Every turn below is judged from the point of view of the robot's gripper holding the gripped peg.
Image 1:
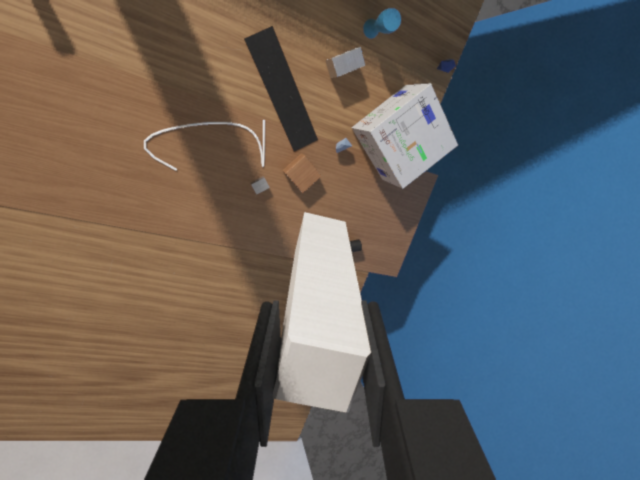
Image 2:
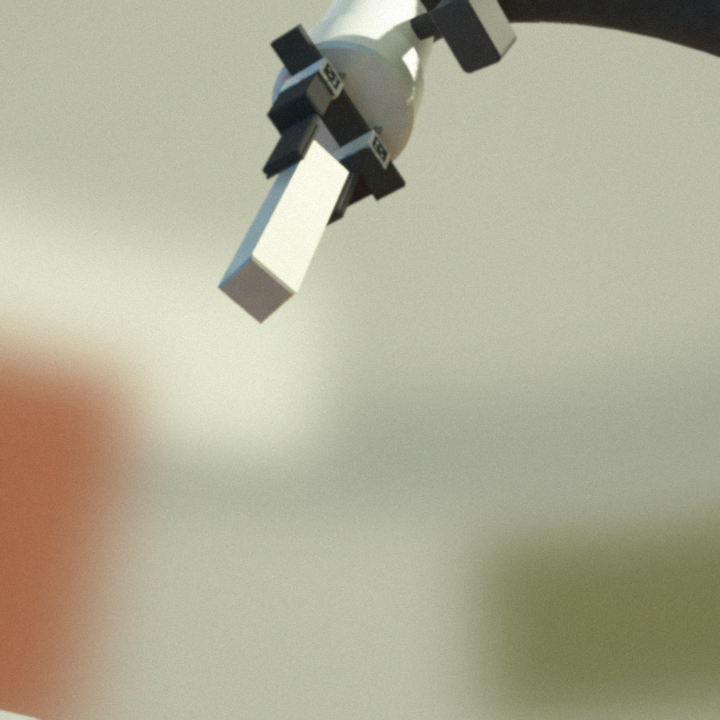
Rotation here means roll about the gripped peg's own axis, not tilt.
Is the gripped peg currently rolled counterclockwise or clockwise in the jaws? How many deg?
clockwise, 14 degrees
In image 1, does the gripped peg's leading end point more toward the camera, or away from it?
away
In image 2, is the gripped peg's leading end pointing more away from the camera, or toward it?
toward
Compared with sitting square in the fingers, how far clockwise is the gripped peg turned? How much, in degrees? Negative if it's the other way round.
14
